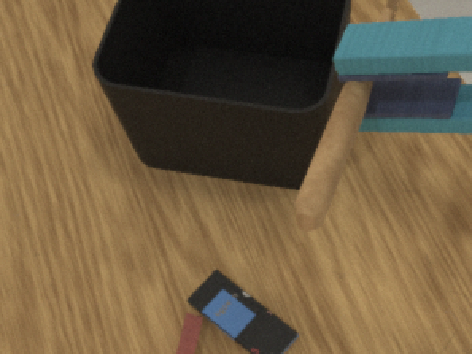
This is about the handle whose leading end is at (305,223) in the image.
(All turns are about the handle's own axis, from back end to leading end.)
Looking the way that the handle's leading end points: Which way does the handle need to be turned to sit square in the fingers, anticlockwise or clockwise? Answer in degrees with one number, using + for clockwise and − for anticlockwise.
18
